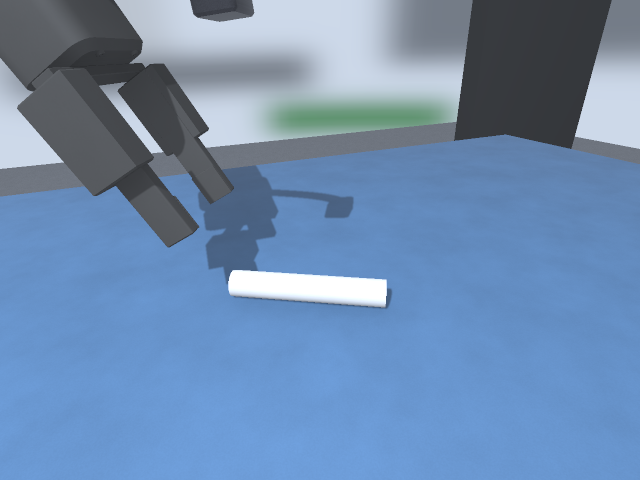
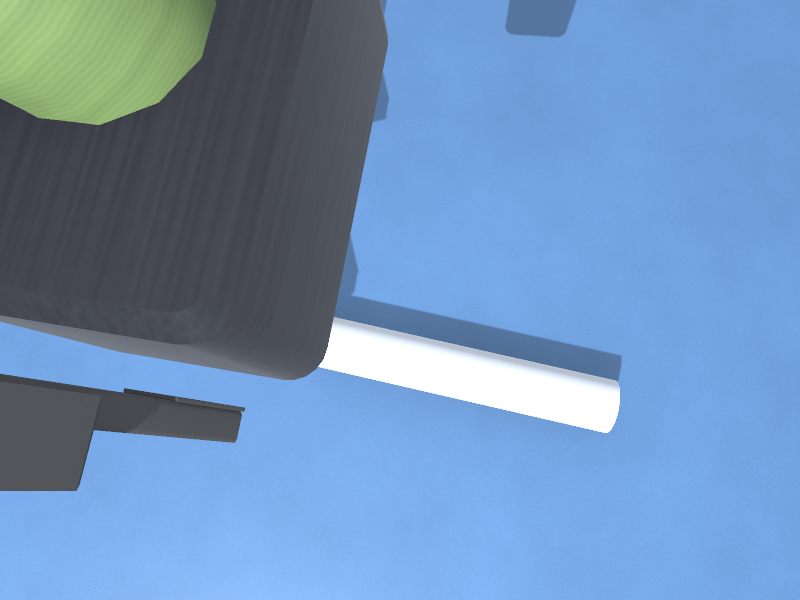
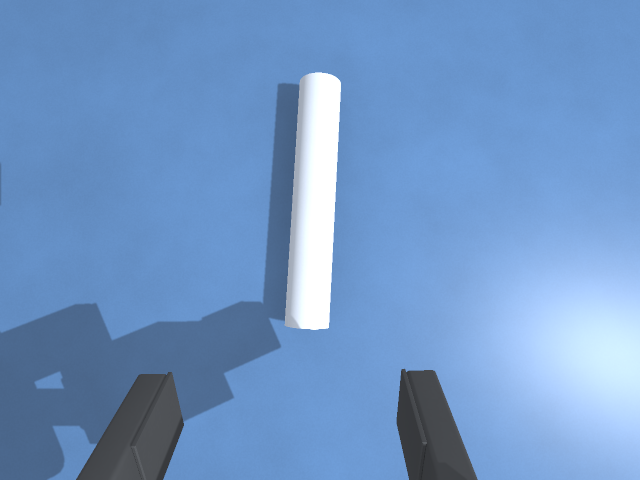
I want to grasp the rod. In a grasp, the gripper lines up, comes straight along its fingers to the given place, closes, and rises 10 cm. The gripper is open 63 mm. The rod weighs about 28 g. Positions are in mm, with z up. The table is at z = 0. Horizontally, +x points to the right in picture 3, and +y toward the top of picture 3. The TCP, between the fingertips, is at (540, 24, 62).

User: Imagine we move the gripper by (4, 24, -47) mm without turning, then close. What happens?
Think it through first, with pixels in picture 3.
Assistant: Open fingertips: (233, 304) and (383, 302)
Their height above the table: 14 mm
Way in: clear.
The fingers overlap it by 9 mm from their tips.
Width at the pads: 18 mm
Once gripped, the pads press on it about 5° from head-on.
Weight: about 28 g
Center of mass: (313, 200)
The pads can hold that.
Answer: It's held firmly, and lifts cleanly.

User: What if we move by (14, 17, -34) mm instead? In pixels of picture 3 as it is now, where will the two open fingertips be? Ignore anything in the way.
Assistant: (251, 325) and (416, 322)

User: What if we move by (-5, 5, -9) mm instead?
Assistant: (173, 373) and (375, 370)
